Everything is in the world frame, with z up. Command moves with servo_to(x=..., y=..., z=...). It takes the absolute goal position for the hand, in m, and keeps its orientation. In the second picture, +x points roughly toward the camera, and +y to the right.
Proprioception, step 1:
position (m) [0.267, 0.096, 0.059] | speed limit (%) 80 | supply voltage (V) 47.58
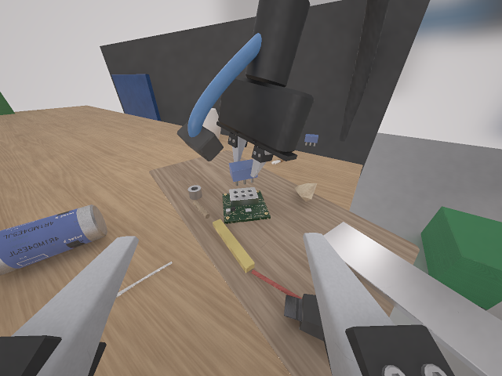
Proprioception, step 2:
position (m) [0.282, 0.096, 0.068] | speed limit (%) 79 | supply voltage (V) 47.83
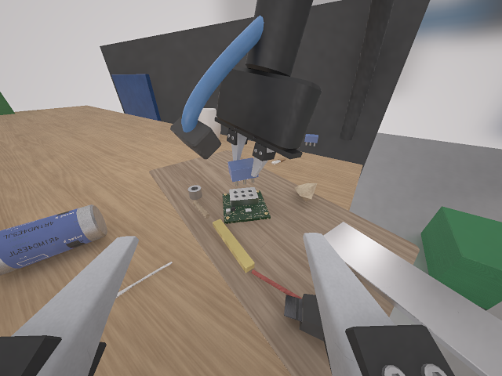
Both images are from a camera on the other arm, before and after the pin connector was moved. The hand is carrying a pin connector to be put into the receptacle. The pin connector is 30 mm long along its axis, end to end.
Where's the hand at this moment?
[0.282, 0.096, 0.068]

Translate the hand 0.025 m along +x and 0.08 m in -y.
servo_to(x=0.307, y=0.016, z=0.068)
